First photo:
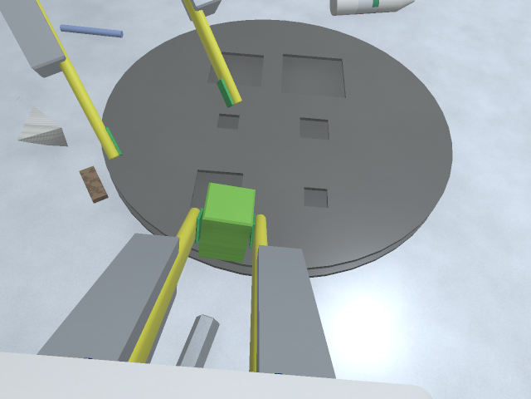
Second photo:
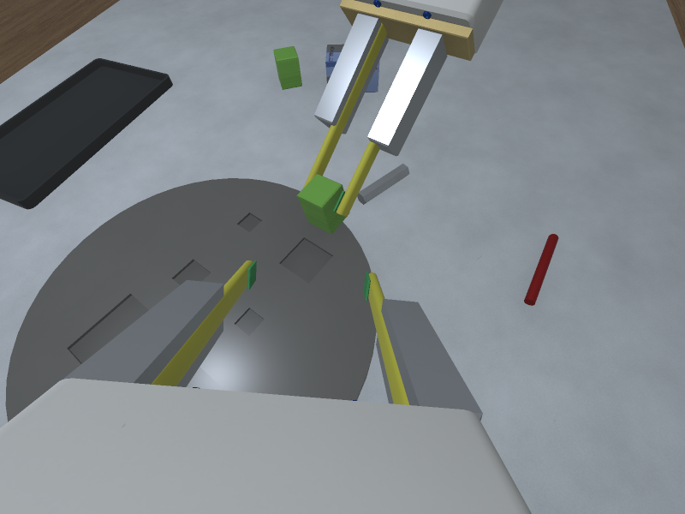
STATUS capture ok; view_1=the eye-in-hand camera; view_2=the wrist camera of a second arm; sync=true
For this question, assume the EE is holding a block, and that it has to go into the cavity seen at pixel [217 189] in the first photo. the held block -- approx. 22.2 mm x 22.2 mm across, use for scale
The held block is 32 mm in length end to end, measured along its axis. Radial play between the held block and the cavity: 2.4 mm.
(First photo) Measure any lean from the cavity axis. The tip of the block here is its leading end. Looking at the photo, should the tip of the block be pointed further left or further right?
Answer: It should be pointed further right.
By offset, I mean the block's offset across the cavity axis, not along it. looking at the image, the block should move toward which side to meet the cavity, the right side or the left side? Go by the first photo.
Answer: the left side
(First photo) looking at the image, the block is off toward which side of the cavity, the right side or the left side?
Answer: the right side
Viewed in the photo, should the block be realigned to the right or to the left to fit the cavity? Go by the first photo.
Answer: Left
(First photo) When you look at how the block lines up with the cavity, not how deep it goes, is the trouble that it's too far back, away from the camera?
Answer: No
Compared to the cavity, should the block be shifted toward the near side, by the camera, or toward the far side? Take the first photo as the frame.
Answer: Toward the far side, 36.9 mm.
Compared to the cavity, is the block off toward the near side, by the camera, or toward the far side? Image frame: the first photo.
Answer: Toward the near side, 36.9 mm.
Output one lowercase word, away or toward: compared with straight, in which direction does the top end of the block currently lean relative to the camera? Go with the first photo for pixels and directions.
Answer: away
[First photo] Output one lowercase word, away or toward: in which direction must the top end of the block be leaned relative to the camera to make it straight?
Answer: toward
